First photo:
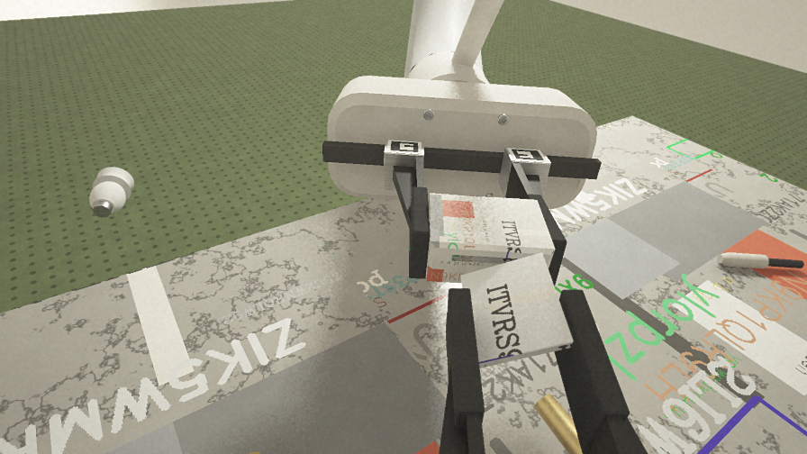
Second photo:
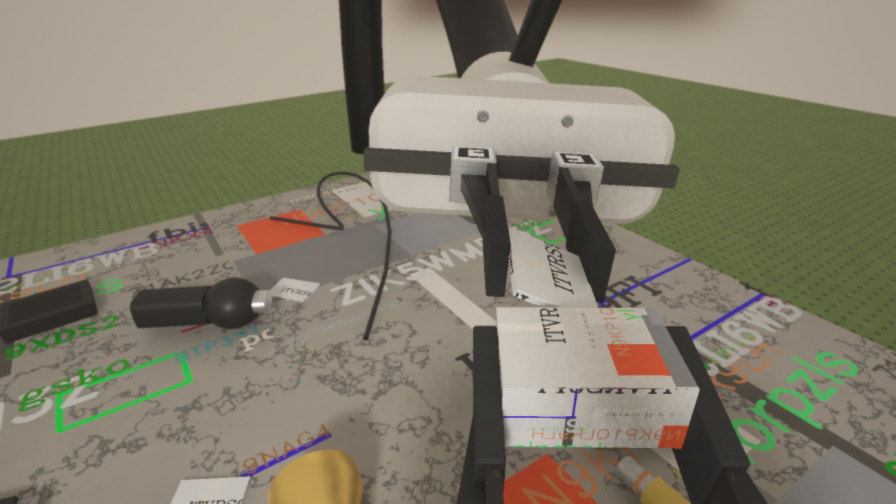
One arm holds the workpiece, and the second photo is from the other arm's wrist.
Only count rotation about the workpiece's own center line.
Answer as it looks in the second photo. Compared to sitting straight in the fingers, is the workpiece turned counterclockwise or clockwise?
clockwise
